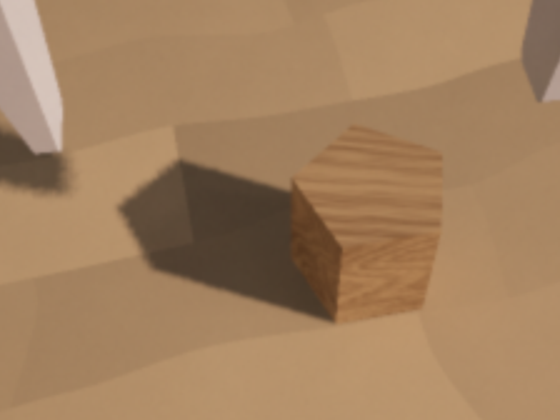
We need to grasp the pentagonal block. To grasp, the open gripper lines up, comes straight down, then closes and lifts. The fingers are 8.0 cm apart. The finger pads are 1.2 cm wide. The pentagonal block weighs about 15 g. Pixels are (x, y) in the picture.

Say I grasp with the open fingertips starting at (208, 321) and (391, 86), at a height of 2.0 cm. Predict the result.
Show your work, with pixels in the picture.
Way in: clear.
The fingers overlap it by 1.3 cm from their tips.
Width at the pads: 2.4 cm
Once gripped, the pads press on it about 20° from head-on.
Weight: about 15 g
Center of mass: (368, 227), 1.3 cm horizontally from the middle of where it's gripped
The pads can hold that.
Answer: It's held firmly, and lifts cleanly.
